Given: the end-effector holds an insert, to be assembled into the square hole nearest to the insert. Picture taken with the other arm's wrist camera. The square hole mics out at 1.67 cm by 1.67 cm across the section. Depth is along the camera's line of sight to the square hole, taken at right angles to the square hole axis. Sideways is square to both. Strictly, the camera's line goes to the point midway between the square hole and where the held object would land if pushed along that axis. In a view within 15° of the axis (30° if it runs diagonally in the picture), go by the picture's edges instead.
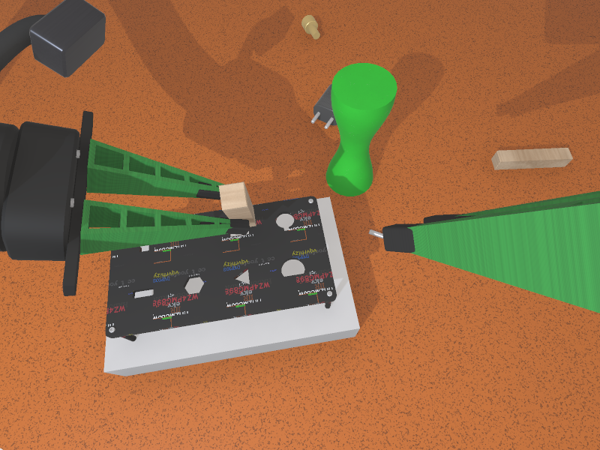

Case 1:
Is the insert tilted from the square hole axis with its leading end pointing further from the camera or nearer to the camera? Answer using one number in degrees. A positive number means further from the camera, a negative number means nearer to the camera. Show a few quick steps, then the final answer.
Leading end at (245, 218)
50 mm back along its center line: (239, 206)
If it were straight, that would be at (234, 186)
The difference has a component of 18.2 px nearer to the camera
At about 1.18 px/mm, that's 18.2 / 1.18 = 15.4 mm
Its rear end leans asin(15.4 / 50) = 18° that way, so its leading end points further from the camera
Answer: 18
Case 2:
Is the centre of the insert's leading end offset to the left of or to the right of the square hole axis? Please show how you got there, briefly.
Leading end at (245, 218), square hole at (238, 226)
Gap along the axis ≈ 14.2 mm
Pushed straight in, it lands at (248, 225)
Its miss has a component of 9.1 px to the right
Scale that way ≈ 1.14 px/mm
Offset = 9.1 / 1.14 = 8.0 mm
Answer: right
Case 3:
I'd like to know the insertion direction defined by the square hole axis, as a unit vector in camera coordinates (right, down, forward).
[0.03, 0.45, 0.90]
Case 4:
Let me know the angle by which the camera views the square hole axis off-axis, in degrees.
28°
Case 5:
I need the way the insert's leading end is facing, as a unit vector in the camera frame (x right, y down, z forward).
[-0.05, 0.15, 0.99]
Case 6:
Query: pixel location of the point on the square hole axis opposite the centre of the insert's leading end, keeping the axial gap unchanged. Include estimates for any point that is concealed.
(235, 219)
